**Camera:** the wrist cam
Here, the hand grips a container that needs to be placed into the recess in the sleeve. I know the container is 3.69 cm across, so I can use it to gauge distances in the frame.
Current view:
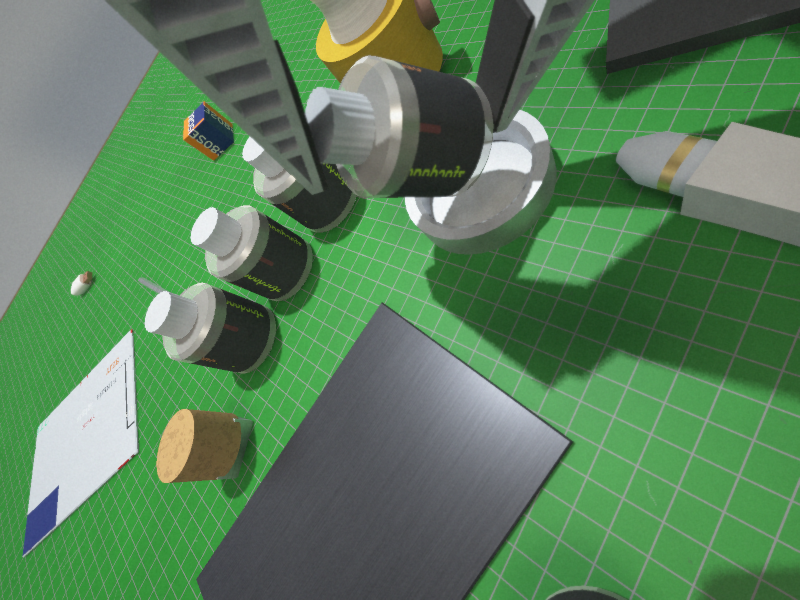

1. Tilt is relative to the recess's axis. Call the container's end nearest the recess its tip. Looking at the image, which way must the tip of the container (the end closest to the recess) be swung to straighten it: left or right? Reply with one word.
left

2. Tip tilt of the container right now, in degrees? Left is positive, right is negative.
-33°
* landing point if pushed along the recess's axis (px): (474, 174)
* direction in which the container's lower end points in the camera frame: [0.81, -0.16, 0.57]
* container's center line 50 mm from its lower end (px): (318, 126)
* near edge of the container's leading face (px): (480, 172)

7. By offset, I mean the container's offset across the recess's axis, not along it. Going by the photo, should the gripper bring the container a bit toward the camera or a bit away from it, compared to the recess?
A bit away from the camera, 2.6 mm.

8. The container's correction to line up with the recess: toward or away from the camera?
Away
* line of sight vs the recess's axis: 43°
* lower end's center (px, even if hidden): (454, 141)

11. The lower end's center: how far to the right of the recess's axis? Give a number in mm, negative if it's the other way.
0.8
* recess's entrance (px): (470, 171)

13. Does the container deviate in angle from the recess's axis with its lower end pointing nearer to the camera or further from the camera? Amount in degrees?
further, 13°

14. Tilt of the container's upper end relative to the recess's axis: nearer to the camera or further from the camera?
nearer
